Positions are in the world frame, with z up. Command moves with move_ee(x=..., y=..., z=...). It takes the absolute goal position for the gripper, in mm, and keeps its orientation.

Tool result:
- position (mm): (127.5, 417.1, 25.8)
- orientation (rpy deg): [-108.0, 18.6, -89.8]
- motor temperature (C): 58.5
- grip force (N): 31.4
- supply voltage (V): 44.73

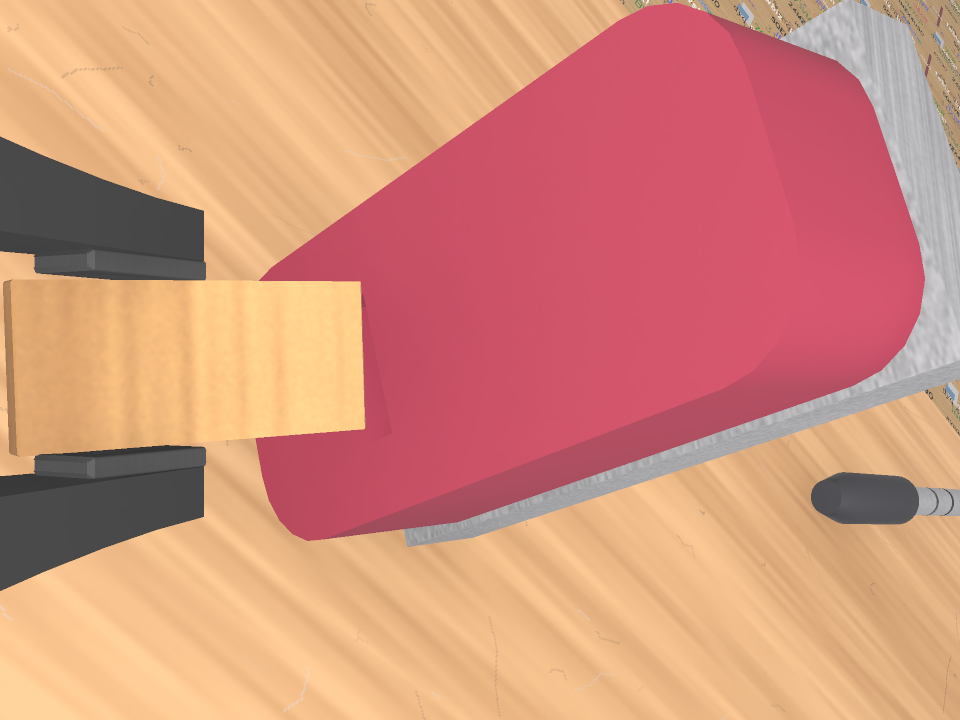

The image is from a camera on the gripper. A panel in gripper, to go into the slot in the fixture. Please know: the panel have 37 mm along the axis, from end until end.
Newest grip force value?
31.4 N
